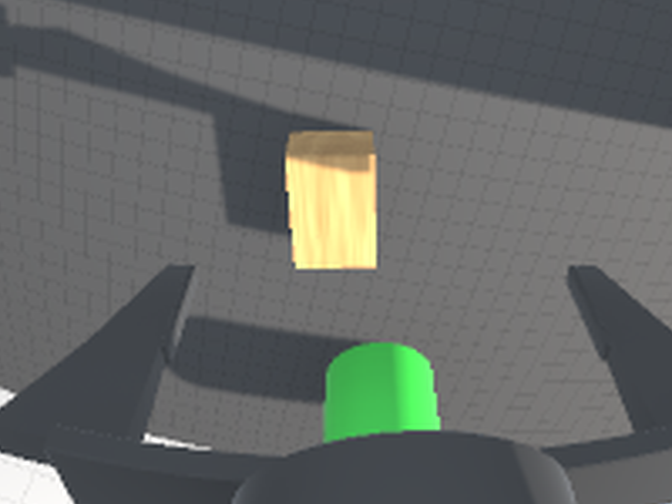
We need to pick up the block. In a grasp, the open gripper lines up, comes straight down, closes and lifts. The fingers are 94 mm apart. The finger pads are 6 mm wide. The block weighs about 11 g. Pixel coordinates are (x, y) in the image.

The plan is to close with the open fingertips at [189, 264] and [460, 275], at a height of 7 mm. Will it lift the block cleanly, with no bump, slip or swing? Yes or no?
No
